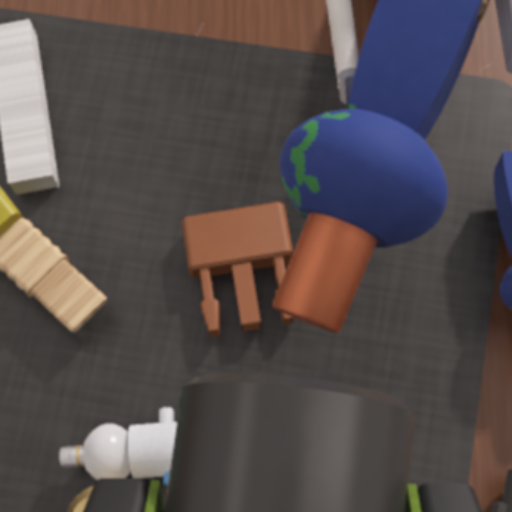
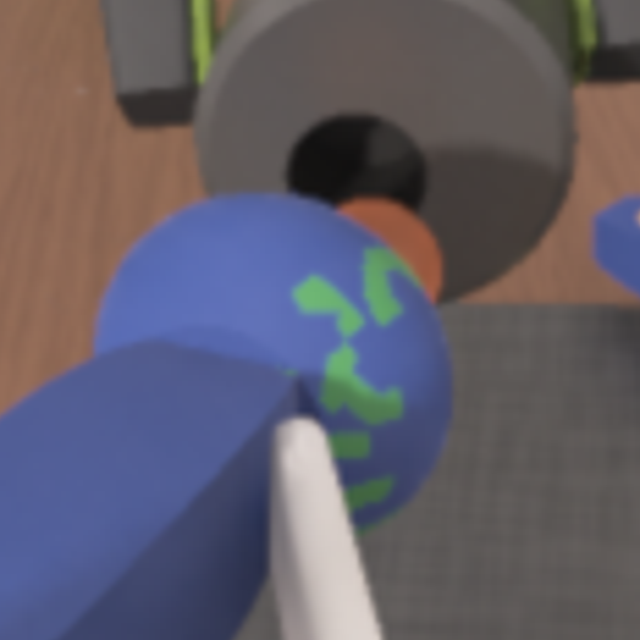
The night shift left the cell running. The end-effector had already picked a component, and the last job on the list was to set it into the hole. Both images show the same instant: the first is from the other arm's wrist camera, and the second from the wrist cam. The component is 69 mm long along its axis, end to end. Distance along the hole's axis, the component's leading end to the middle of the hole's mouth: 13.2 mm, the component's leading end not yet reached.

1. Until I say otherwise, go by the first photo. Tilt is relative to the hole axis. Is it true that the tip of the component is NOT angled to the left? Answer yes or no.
no

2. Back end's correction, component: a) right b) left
b

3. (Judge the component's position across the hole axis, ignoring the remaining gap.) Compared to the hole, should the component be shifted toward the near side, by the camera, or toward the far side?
Toward the near side, 2 mm.

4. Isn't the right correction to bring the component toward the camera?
Yes

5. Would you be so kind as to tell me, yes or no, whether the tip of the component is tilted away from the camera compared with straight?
Yes

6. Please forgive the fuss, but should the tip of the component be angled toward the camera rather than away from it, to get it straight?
Yes

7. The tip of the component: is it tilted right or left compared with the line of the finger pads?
left
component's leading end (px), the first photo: [305, 320]
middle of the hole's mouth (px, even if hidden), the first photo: [314, 398]
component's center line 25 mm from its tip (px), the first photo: [362, 179]
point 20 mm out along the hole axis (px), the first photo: [327, 279]
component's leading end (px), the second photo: [379, 262]
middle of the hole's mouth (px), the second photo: [356, 178]
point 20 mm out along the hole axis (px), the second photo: [339, 287]
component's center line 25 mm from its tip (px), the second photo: [269, 377]
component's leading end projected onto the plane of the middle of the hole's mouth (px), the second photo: [387, 193]
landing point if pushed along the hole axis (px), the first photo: [295, 397]

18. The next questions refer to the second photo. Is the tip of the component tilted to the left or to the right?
The tip is tilted to the right.

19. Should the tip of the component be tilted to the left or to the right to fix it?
The tip should be tilted to the left.

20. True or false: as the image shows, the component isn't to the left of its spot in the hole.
True

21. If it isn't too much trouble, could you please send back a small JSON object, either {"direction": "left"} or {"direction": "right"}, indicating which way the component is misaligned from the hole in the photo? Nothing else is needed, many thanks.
{"direction": "right"}
